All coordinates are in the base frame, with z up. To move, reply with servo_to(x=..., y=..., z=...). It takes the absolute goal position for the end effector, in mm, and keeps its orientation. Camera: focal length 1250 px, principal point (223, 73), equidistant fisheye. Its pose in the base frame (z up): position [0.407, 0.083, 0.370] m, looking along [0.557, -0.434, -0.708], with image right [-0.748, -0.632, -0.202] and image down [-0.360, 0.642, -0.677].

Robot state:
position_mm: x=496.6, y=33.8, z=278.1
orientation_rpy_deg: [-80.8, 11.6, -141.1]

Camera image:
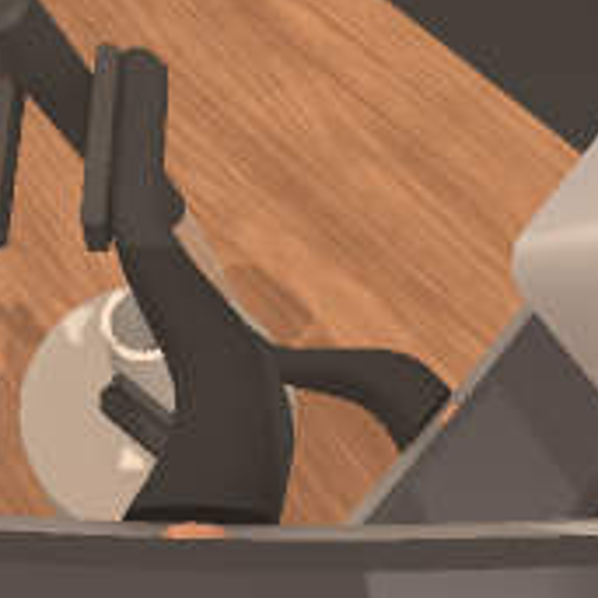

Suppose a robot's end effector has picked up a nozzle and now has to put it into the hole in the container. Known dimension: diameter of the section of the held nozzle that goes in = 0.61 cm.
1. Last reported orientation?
[-80.8, 11.6, -141.1]

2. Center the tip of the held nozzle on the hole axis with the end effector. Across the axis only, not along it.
servo_to(x=515.2, y=37.6, z=283.0)
